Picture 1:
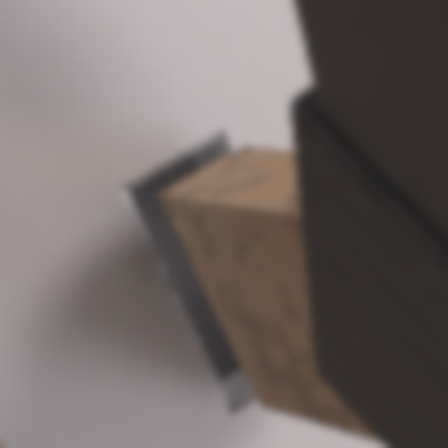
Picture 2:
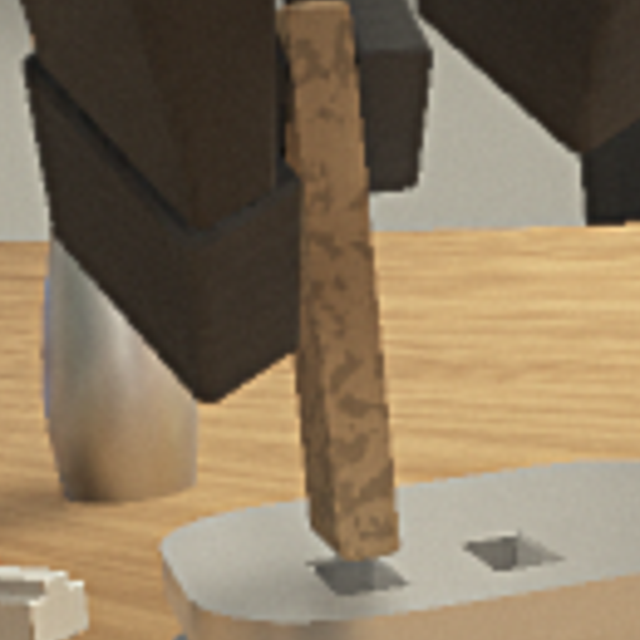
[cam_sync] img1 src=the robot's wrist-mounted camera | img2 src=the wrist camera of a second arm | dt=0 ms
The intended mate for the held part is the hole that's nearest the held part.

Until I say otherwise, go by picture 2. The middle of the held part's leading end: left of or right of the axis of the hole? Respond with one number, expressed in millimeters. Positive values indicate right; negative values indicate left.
0.1
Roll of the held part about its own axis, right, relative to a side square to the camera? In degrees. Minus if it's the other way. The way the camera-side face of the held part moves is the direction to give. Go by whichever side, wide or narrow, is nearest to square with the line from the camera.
12
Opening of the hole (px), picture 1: (227, 273)
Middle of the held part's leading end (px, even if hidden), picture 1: (248, 276)
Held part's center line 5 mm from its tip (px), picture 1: (280, 283)
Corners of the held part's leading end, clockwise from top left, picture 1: (170, 199), (234, 163), (322, 351), (261, 388)
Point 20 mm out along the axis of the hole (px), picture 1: (365, 301)
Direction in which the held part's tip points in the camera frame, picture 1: [-0.48, -0.15, 0.86]
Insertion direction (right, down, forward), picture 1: [-0.49, -0.15, 0.86]
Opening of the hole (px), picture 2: (356, 573)
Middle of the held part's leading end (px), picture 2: (354, 545)
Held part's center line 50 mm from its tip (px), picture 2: (308, 71)
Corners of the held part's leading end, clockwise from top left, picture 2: (319, 535), (361, 529), (391, 555), (347, 562)
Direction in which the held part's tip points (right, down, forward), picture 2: [0.10, 0.99, 0.07]
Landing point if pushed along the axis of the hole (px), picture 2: (357, 573)
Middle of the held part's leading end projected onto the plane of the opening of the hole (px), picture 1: (228, 273)
